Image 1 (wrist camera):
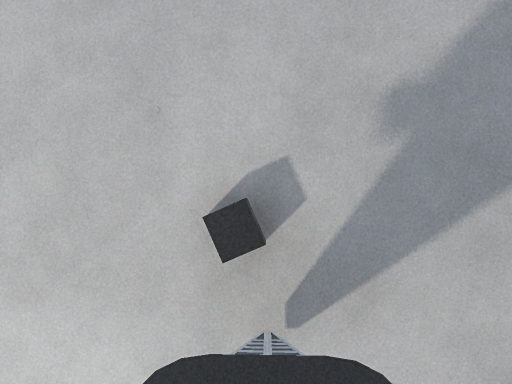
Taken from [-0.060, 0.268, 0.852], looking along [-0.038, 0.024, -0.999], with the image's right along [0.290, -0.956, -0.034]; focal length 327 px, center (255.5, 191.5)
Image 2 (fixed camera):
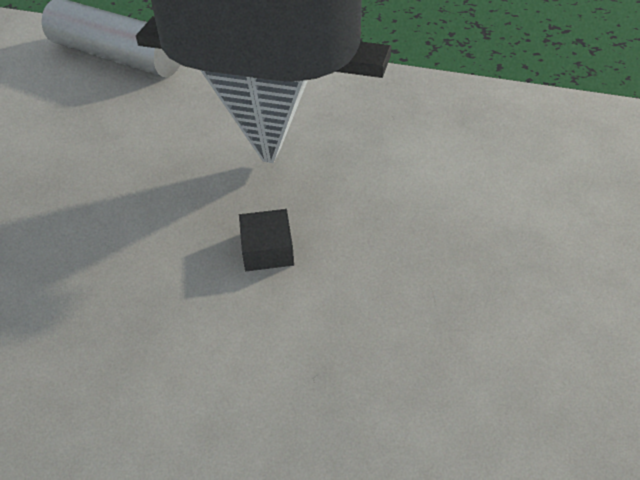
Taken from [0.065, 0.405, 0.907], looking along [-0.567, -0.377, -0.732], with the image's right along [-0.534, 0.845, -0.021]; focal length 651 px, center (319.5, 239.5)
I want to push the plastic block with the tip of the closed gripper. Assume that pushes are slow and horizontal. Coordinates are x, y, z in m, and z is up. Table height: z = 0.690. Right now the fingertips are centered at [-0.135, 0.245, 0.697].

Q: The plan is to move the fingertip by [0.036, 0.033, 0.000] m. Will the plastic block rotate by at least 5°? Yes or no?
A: Yes

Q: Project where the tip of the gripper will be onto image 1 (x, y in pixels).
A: [222, 252]

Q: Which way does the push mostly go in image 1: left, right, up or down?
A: up

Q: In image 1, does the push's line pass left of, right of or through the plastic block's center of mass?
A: Left of it
